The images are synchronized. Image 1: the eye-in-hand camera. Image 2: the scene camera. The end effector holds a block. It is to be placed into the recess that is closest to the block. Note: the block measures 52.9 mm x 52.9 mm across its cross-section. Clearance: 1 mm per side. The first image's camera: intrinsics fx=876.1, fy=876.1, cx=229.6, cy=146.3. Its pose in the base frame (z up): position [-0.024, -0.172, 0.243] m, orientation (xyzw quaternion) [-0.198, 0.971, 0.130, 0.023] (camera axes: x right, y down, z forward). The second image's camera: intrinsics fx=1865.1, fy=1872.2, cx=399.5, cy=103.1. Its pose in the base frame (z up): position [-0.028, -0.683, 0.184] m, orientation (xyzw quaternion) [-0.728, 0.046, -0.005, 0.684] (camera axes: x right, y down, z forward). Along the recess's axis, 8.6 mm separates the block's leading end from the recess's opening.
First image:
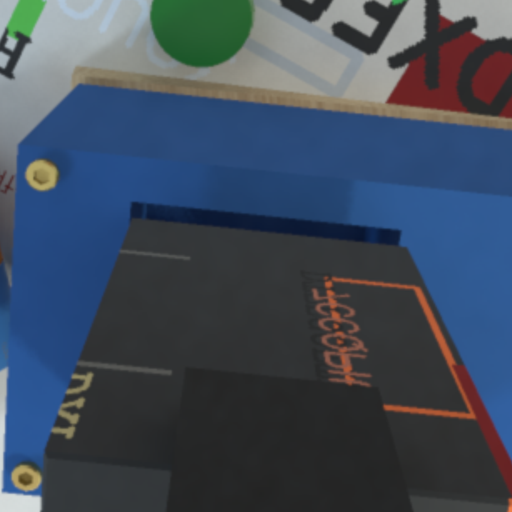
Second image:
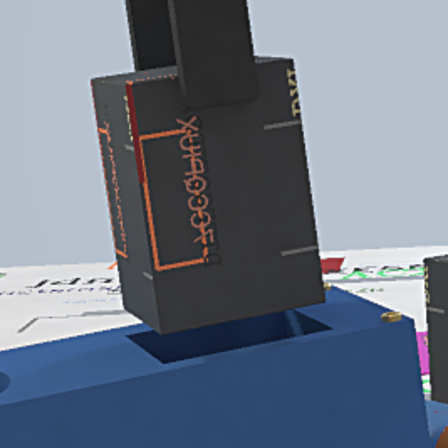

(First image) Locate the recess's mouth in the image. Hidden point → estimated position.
[251, 339]
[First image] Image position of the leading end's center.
[254, 355]
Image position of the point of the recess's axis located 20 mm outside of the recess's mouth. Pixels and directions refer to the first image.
[252, 388]
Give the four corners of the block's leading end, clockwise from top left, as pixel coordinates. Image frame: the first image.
[132, 217], [406, 245], [366, 483], [113, 457]
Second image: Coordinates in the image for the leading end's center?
[222, 306]
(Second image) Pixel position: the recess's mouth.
[226, 332]
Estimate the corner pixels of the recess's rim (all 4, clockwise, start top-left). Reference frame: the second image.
[124, 335], [282, 303], [334, 328], [163, 364]
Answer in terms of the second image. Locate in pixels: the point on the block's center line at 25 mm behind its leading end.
[211, 229]
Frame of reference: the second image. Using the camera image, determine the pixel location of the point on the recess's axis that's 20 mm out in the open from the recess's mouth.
[218, 270]
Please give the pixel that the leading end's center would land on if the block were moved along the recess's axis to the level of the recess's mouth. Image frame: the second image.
[226, 333]
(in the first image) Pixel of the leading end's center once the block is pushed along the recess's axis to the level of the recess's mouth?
[254, 335]
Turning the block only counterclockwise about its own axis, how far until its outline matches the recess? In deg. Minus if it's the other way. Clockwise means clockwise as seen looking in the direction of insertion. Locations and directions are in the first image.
0
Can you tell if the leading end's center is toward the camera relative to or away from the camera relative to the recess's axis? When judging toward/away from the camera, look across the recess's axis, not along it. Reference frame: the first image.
Toward
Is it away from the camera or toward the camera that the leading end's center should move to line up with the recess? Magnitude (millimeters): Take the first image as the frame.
1 mm away
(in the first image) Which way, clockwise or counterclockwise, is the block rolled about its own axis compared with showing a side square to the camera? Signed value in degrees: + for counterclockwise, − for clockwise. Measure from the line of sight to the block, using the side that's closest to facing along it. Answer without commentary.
-7
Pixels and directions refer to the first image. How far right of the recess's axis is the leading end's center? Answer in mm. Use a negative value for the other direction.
1
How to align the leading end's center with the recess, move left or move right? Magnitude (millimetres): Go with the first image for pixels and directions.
1 mm left
